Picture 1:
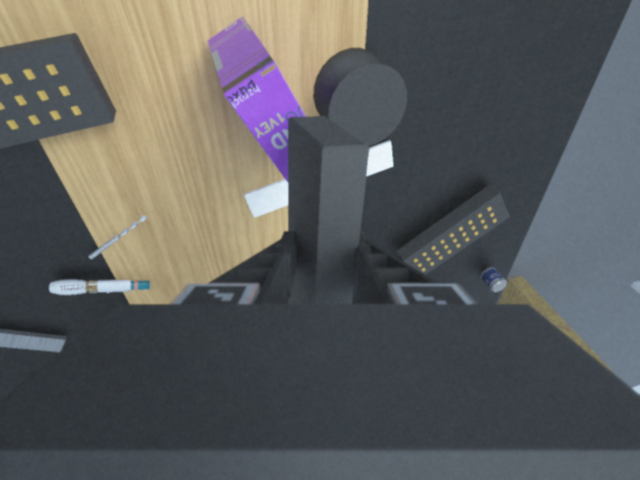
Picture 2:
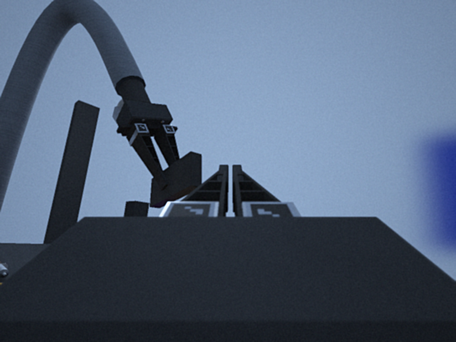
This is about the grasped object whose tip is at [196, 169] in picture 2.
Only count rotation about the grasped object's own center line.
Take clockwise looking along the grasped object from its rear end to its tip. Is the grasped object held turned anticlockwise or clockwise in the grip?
anticlockwise
